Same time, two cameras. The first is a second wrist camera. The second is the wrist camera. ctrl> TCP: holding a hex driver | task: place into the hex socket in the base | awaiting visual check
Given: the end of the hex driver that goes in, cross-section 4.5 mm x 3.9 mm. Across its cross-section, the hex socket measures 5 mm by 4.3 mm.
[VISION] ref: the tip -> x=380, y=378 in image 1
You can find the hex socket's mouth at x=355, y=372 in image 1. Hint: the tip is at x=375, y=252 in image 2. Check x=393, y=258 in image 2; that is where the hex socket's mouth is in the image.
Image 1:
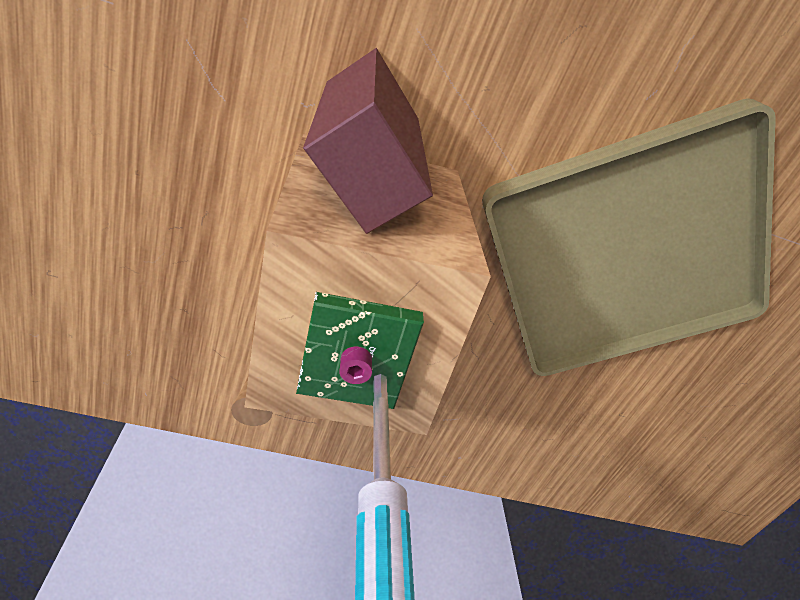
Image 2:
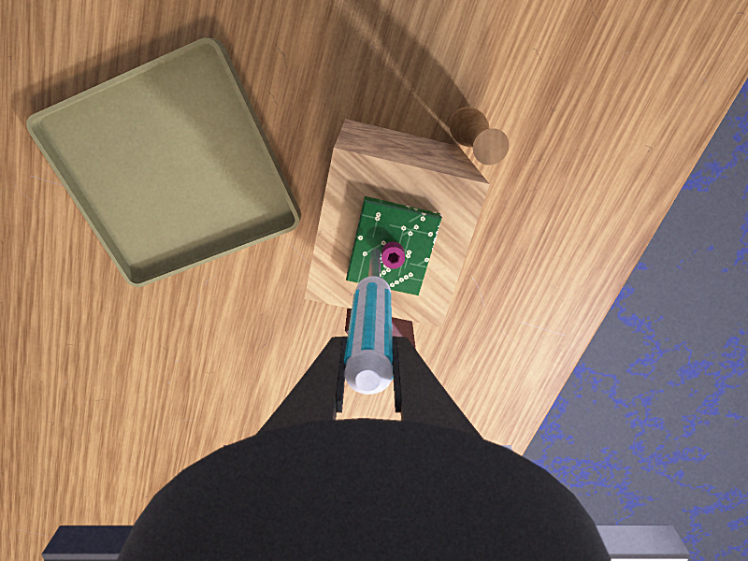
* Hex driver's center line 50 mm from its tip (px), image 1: x=383, y=527
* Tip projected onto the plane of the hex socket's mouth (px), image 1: x=380, y=378
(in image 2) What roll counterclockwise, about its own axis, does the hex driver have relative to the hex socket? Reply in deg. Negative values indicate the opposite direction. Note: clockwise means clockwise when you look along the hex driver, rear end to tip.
7.8
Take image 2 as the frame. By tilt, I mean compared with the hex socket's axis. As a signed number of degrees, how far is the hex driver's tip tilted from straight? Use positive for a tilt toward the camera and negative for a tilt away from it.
-2.5°
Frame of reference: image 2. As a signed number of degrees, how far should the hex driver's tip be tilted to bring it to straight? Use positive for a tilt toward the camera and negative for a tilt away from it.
+2.5°
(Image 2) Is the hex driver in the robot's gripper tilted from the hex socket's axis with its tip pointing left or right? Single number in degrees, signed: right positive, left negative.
1.0
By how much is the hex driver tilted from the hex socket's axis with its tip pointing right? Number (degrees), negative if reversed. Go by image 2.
1.0
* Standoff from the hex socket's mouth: 0.2 mm
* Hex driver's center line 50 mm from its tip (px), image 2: x=372, y=302
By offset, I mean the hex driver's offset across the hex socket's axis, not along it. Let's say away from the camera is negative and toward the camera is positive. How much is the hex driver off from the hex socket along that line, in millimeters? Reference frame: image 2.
+2.8 mm
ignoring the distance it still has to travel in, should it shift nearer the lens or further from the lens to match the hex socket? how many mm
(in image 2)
further from the lens, 2.8 mm
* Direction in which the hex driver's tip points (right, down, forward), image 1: [-0.05, -0.60, 0.80]
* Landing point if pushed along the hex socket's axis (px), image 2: x=375, y=252
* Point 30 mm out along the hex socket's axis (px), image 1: x=351, y=448
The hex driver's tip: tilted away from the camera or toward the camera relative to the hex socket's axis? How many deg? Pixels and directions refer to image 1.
Toward, 2.4°
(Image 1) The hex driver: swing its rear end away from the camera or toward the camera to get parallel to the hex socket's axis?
Toward
